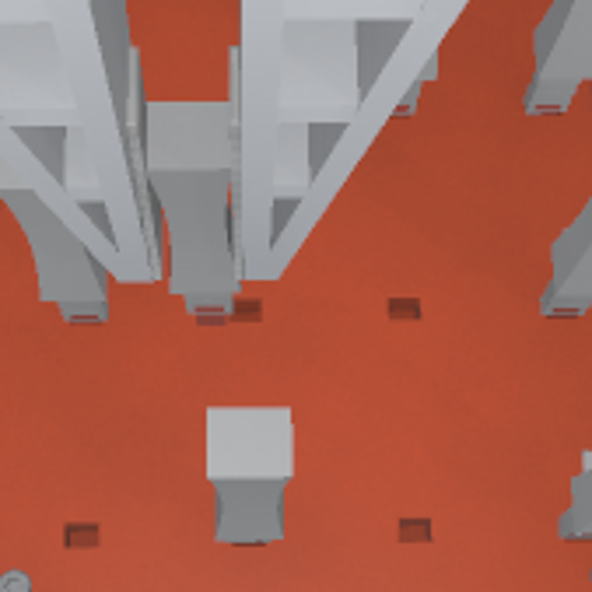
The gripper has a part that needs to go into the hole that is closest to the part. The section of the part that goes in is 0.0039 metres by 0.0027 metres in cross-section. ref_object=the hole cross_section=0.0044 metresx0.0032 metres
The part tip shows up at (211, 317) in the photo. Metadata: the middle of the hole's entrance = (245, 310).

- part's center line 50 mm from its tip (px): (191, 156)
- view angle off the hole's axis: 19.8°
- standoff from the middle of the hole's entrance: 9 mm
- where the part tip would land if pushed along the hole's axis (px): (213, 338)

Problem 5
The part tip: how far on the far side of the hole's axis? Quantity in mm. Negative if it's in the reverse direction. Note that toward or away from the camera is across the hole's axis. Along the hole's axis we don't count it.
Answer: -4

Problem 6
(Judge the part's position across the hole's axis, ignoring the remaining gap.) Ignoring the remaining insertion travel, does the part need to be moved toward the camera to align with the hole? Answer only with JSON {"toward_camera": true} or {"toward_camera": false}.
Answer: {"toward_camera": false}

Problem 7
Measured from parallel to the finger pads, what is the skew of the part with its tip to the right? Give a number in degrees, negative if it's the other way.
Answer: 1.0

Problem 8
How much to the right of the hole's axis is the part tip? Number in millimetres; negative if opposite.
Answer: -5

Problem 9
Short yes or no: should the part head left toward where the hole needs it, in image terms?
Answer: No

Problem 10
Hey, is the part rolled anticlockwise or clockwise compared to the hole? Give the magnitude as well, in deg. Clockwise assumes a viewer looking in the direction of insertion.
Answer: Unclear from this view: somewhere between 7.0° clockwise and 26.0° anticlockwise. I'd look again from closer, or from another side.

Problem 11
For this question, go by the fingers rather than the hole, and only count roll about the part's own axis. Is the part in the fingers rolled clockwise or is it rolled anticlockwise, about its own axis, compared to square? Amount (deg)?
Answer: Hard to tell from this view: somewhere between 19.0° clockwise and 14.0° anticlockwise. I'd look again from closer, or from another side.
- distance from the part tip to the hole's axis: 6 mm
